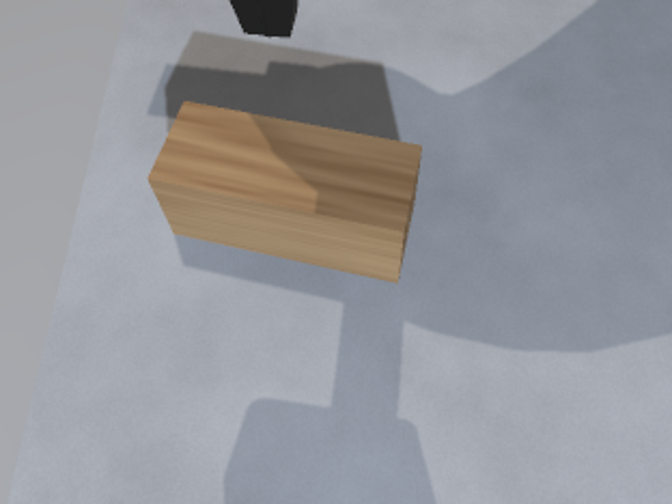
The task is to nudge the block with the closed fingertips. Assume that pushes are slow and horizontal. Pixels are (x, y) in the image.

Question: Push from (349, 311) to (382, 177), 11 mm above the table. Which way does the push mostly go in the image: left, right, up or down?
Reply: up

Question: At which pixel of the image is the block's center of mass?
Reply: (291, 192)

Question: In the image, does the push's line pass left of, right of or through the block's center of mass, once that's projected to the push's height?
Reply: Right of it

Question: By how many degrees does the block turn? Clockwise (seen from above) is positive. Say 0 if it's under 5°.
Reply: -46
